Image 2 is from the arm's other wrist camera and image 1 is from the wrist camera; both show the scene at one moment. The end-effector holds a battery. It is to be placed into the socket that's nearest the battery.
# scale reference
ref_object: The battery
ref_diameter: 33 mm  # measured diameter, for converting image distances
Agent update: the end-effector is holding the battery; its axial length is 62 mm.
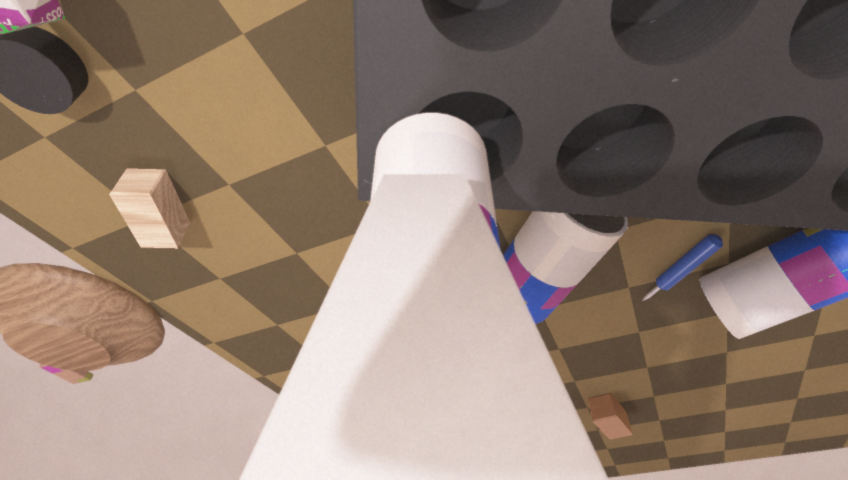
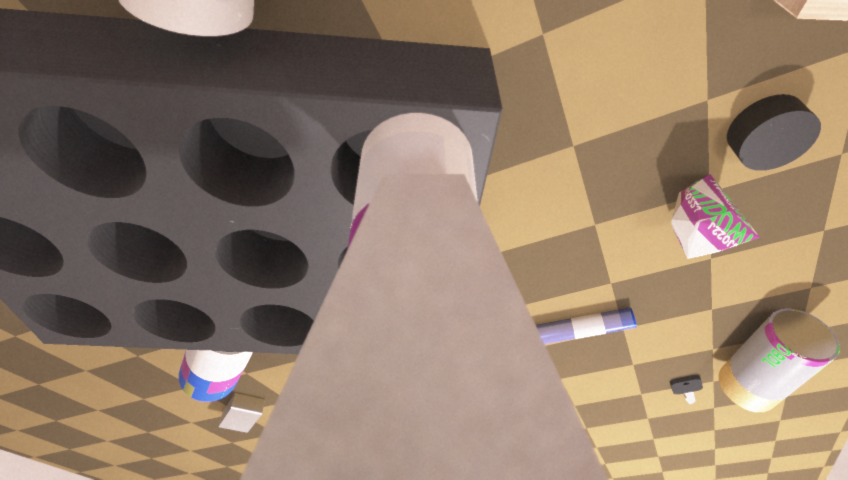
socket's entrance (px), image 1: [464, 144]
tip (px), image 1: [430, 160]
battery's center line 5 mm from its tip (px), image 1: [431, 171]
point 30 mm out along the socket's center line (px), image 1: [471, 216]
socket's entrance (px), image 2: [385, 175]
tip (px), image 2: [417, 160]
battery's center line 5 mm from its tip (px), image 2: [416, 171]
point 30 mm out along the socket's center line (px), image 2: [379, 247]
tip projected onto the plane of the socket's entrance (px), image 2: [417, 160]
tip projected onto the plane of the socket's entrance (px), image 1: [430, 160]

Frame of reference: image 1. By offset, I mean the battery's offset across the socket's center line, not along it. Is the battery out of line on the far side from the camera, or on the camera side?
On the far side from the camera, 5 mm.

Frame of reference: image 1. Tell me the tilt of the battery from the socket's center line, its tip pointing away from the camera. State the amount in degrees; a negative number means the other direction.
0

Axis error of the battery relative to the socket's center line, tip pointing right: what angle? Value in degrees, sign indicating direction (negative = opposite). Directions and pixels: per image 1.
0

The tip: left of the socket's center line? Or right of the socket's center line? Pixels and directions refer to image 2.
right

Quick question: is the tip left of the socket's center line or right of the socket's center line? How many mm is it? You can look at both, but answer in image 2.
right, 9 mm
